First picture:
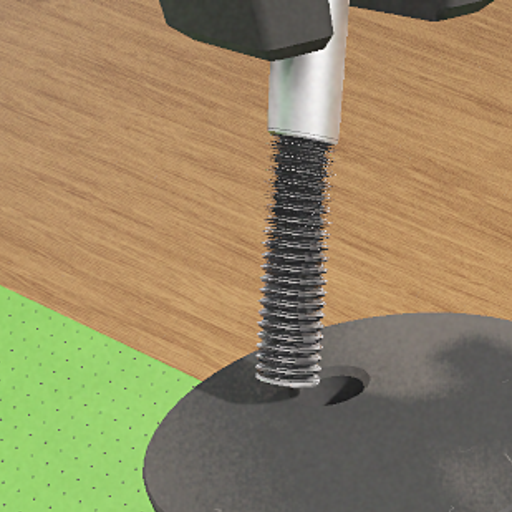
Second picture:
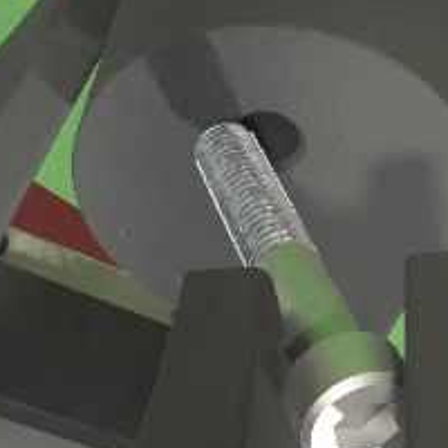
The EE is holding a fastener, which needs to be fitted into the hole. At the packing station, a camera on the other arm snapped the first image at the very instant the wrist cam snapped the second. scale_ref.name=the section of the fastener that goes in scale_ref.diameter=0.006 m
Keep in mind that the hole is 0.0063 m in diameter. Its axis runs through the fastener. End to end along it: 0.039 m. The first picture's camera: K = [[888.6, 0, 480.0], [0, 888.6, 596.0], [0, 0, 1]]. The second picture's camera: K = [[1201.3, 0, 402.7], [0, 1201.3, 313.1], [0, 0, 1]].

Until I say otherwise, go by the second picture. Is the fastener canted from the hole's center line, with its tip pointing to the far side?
yes
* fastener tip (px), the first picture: (287, 381)
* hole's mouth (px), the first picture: (329, 385)
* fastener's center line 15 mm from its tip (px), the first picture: (298, 204)
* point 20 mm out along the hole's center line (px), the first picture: (272, 158)
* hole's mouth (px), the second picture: (266, 142)
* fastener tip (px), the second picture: (224, 148)
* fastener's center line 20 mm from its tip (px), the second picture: (286, 271)
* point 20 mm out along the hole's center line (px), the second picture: (241, 294)
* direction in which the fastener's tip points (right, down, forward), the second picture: [-0.36, -0.60, 0.72]
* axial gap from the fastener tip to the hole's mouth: 1.6 mm
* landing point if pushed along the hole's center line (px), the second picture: (227, 137)
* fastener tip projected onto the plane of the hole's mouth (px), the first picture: (292, 397)
